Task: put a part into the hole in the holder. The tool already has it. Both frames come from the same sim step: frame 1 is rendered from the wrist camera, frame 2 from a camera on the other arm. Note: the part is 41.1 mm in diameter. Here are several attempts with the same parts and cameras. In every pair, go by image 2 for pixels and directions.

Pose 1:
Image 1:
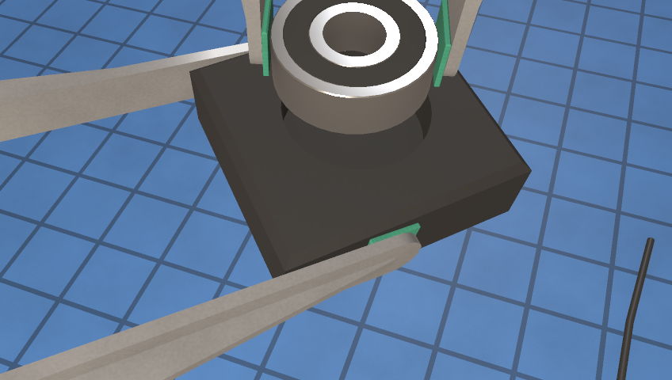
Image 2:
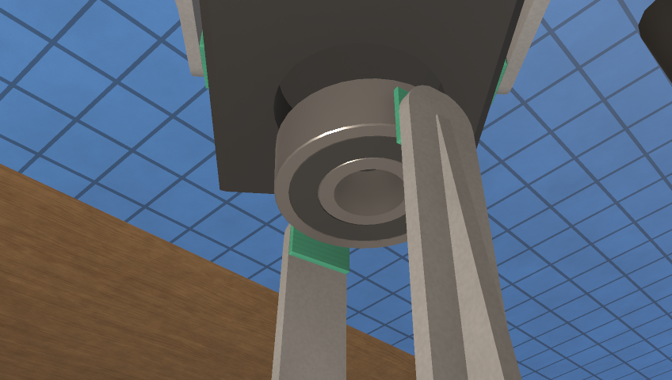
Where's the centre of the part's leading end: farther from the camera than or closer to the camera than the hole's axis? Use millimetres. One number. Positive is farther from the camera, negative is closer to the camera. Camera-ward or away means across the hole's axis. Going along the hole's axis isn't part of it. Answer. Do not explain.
-2
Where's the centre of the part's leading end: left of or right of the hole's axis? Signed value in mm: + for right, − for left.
1
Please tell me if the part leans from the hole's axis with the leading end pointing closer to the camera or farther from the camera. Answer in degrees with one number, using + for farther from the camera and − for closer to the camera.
0
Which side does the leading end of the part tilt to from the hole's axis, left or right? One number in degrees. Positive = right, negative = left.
-3
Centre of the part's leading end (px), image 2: (366,148)
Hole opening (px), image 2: (359,113)

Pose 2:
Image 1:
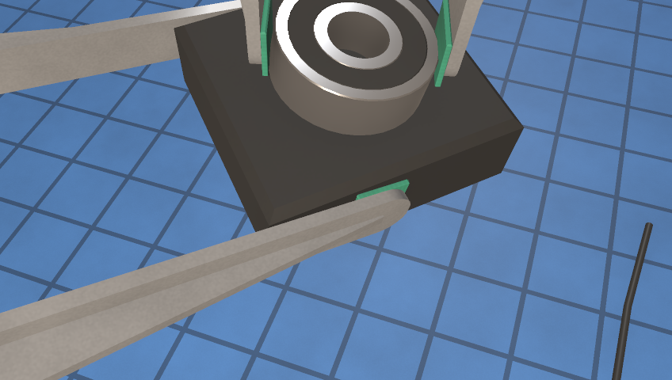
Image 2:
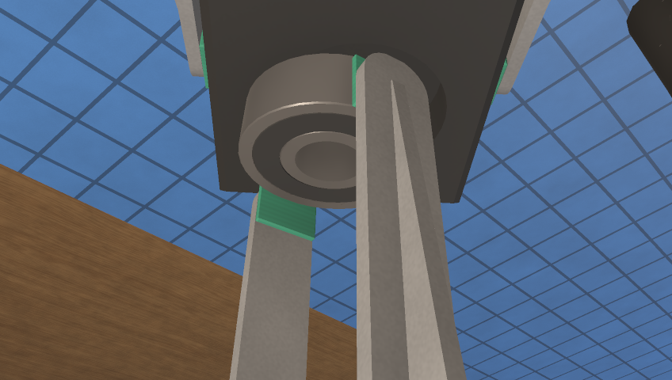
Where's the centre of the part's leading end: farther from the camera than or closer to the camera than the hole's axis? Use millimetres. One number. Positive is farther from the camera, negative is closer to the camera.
-3
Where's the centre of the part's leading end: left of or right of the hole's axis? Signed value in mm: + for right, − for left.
-6
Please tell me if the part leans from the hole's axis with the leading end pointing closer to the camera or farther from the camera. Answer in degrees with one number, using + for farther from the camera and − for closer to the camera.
-8
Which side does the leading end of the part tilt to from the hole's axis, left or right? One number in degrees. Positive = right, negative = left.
3
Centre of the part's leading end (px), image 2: (333,115)
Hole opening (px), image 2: (359,113)

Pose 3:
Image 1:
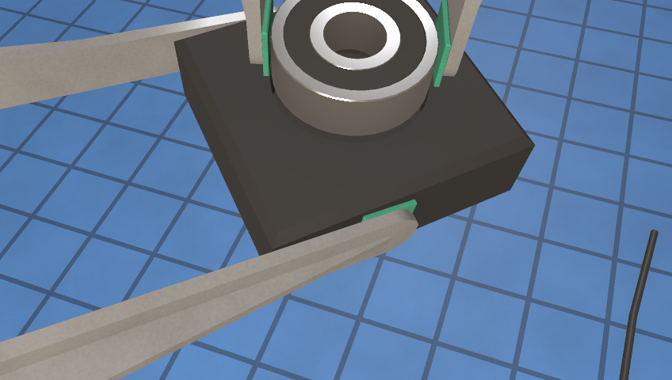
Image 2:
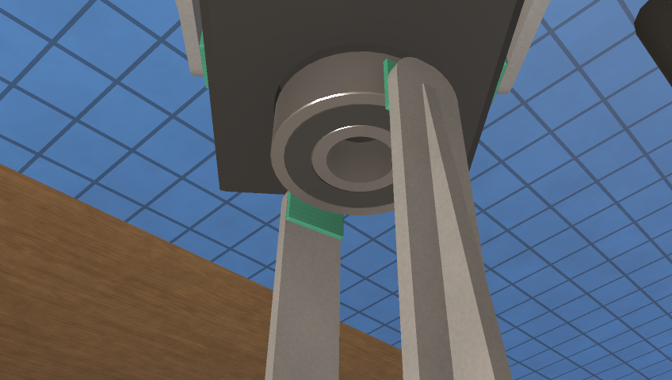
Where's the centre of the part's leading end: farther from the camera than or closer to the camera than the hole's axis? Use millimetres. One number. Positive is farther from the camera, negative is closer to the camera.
0
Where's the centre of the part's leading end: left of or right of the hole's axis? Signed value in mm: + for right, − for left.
0
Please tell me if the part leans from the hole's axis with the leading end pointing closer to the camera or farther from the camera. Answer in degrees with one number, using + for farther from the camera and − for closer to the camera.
0
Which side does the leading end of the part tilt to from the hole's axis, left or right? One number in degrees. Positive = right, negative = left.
0
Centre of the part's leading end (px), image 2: (359,119)
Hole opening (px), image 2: (359,113)
